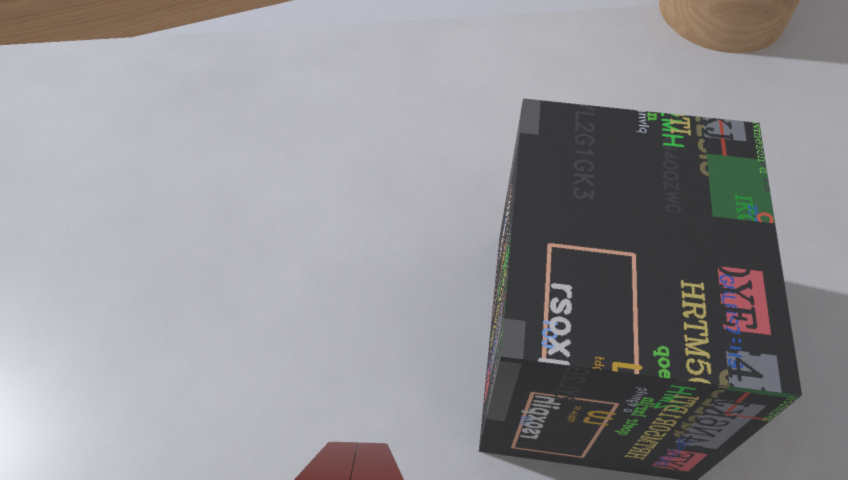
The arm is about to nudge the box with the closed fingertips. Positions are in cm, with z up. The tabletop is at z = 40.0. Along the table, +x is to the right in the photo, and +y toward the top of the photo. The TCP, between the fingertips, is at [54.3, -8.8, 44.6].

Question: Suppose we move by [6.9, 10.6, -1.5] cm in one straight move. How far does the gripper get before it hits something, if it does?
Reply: About 3.0 cm

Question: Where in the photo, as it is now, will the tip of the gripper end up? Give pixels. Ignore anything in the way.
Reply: [636, 84]

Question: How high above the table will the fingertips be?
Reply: 3.2 cm

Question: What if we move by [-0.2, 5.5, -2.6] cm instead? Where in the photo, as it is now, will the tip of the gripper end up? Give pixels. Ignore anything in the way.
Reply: [370, 265]

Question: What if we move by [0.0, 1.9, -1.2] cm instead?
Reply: [368, 380]

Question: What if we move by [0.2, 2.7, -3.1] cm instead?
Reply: [383, 378]

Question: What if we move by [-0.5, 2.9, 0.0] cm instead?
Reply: [343, 309]
